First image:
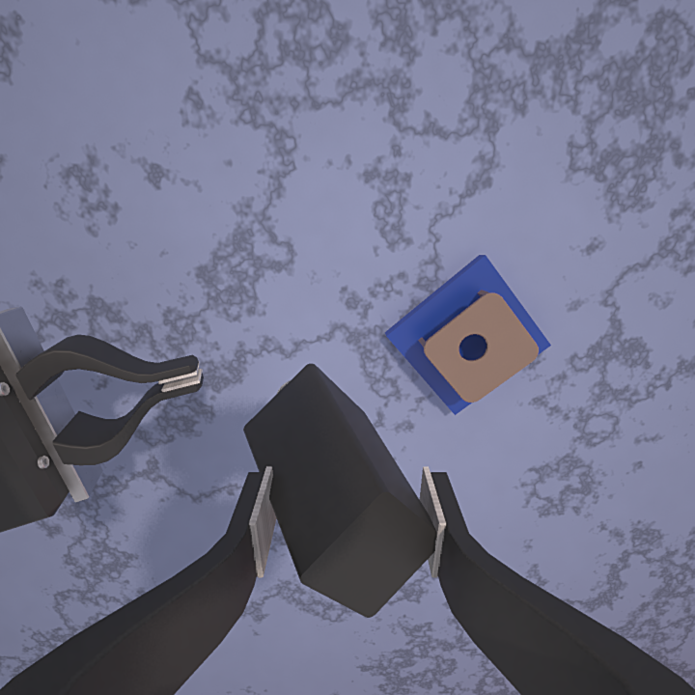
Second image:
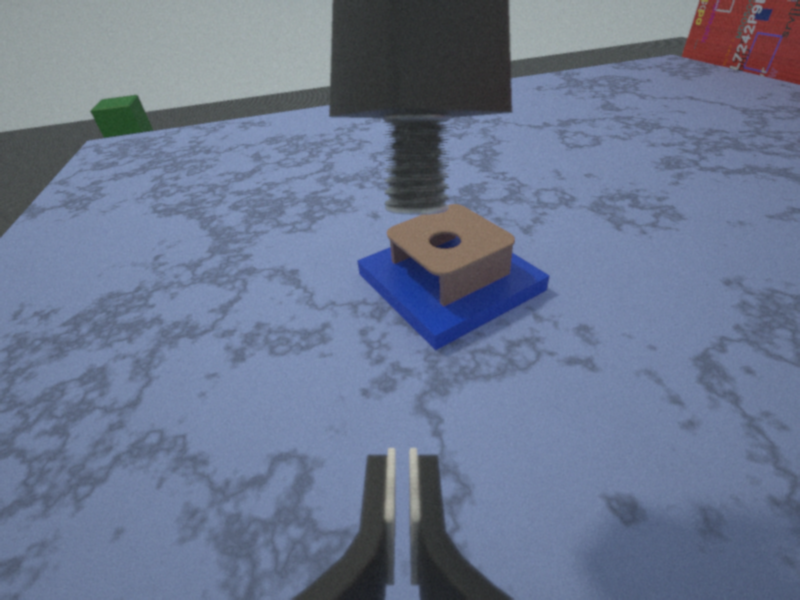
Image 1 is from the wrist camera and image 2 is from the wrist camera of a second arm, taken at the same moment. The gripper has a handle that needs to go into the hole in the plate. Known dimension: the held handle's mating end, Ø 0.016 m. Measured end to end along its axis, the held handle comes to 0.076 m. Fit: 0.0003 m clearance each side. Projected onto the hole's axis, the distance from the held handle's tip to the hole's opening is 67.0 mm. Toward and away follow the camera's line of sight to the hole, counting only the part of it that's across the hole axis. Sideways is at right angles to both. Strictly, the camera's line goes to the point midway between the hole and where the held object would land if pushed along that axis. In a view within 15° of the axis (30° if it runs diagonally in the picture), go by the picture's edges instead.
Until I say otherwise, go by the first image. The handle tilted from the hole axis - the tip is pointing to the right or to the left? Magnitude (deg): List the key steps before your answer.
Tip at (295, 396)
50 mm back along its center line: (335, 475)
If it were straight, that would be at (266, 482)
The difference has a component of 58.5 px to the right
At about 3.78 px/mm, that's 58.5 / 3.78 = 15.5 mm
Its rear end leans asin(15.5 / 50) = 18° that way, so its tip points to the left
Answer: 18° left
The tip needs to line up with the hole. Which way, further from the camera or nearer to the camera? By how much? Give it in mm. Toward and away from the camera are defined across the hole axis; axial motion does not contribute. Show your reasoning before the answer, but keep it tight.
The first image: tip at (295, 396), hole at (473, 348)
The second image: tip at (416, 210), hole at (445, 239)
Let g be the gap along the axis, d the offset away from the first image's camera, and s the offset to the right in the first image
s ≈ -84.3 mm
In the first image it looks -36.3 mm out along the axis: 0.44 g + 0.8 d + 0.41 s = -36.3
In the second image it looks 7.2 mm out along the axis: 0.85 g + 0.19 d + 0.5 s = 7.2
Solving: g = 66.8 mm, d = -38.9 mm
Answer: 38.9 mm further
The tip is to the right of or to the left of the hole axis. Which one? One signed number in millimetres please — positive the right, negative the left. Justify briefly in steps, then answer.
Tip at (295, 396), hole at (473, 348)
Gap along the axis ≈ 67.0 mm
Pushed straight in, it lands at (312, 347)
Its miss has a component of 147.1 px to the left
Scale that way ≈ 1.74 px/mm
Offset = 147.1 / 1.74 = 84.5 mm
Answer: -84.5
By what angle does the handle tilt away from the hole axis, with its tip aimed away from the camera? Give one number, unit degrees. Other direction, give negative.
-9
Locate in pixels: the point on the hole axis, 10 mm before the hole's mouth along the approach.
(479, 353)
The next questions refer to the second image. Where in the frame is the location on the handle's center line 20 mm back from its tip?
(416, 120)
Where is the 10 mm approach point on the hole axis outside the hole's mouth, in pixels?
(445, 222)
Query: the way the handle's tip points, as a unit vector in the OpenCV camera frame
[0.01, 0.94, 0.35]
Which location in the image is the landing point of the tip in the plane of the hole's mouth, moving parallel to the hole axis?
(425, 385)
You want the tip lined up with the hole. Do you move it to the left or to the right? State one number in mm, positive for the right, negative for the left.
9.2
